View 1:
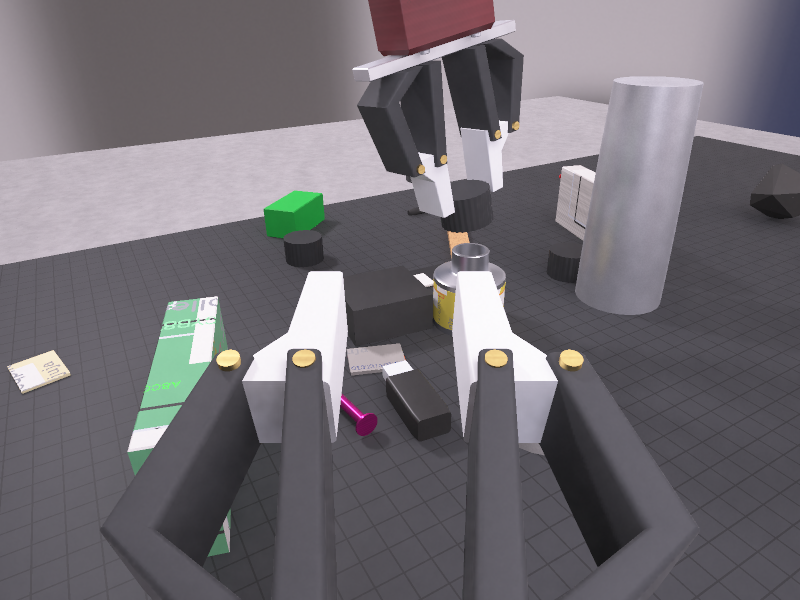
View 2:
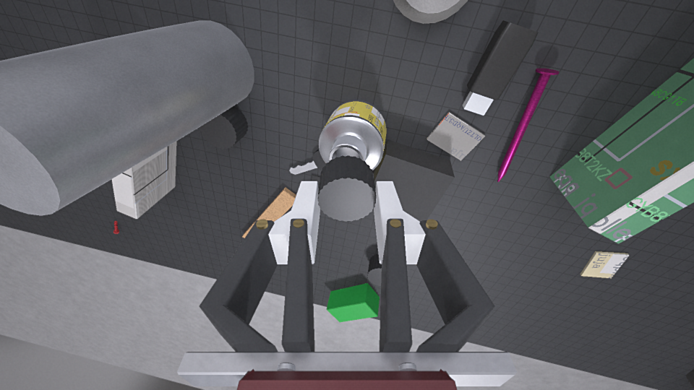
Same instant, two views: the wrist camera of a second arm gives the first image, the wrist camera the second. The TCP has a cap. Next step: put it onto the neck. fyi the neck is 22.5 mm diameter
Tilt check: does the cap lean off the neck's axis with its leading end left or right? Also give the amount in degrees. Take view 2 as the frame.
11° left
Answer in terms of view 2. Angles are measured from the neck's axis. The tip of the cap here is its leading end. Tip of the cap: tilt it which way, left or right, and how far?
11° to the right
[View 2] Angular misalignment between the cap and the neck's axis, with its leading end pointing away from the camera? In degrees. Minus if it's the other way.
-1
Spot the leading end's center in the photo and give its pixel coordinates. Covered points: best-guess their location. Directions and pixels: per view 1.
[467, 221]
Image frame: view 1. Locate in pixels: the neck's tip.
[470, 249]
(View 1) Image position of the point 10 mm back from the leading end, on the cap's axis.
[465, 205]
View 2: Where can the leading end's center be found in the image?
[347, 178]
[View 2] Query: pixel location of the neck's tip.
[346, 160]
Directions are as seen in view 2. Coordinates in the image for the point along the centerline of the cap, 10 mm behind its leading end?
[347, 189]
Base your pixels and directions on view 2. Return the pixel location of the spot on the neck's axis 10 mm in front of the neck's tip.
[343, 169]
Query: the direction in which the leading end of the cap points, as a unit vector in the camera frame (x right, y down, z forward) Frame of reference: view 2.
[0.00, -0.66, 0.75]
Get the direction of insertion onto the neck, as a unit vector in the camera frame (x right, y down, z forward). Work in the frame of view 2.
[0.17, -0.60, 0.78]
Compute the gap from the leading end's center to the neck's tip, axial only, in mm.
19
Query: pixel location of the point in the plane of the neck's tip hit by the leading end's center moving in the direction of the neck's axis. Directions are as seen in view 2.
[352, 161]
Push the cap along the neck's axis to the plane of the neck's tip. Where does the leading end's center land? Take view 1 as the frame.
[466, 251]
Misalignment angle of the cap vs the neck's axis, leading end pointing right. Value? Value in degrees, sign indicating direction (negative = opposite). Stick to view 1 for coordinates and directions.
10
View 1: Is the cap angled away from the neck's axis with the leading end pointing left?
no
